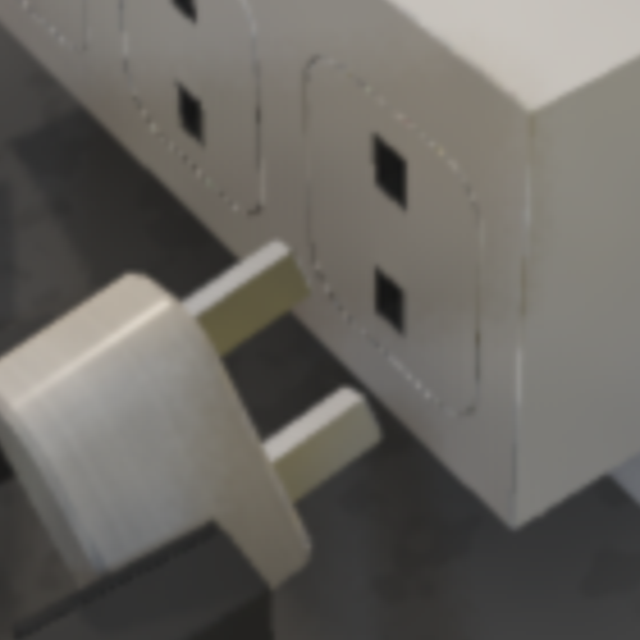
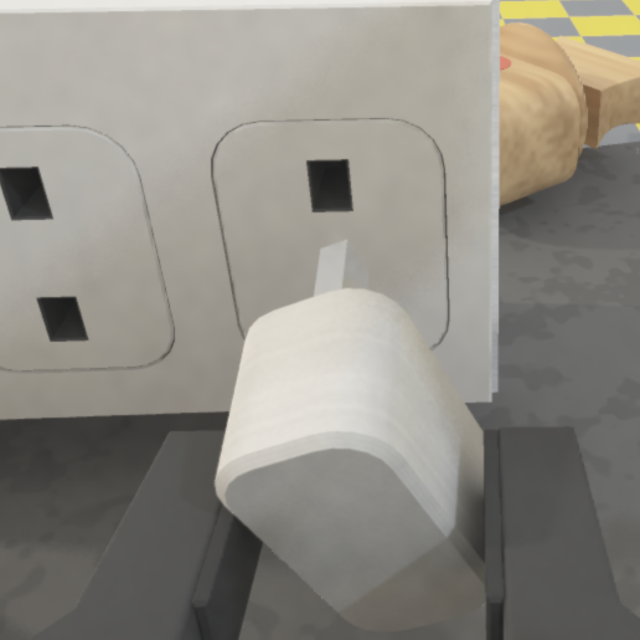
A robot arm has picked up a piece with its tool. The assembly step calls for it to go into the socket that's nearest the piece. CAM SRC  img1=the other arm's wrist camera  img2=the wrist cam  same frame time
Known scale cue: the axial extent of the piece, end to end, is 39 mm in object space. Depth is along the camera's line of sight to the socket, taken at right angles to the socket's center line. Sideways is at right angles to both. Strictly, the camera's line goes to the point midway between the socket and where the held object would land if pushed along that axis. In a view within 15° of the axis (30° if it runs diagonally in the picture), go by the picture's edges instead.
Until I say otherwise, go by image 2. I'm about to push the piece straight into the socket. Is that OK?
No. Tilt the piece's tail end 10° closer to the camera, pivoting on its leading end. Roll it 22° clockwise, as seen from its tail end. Move the piece 0.0076 m left and 0.0009 m closer to the camera. Then push it straight in.

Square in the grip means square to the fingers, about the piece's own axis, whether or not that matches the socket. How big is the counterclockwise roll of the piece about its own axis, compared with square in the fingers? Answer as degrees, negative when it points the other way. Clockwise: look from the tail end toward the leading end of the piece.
22
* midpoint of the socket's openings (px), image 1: (389, 238)
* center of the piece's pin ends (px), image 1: (332, 338)
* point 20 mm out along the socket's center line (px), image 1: (256, 309)
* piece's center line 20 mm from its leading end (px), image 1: (194, 434)
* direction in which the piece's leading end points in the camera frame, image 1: [0.82, -0.51, 0.28]
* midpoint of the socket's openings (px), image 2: (336, 251)
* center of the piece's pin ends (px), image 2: (381, 312)
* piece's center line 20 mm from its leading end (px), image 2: (374, 420)
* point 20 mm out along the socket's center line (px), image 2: (324, 322)
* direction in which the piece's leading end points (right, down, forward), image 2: [-0.04, -0.68, 0.73]
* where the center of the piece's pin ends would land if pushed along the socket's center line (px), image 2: (385, 262)
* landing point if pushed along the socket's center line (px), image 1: (427, 286)
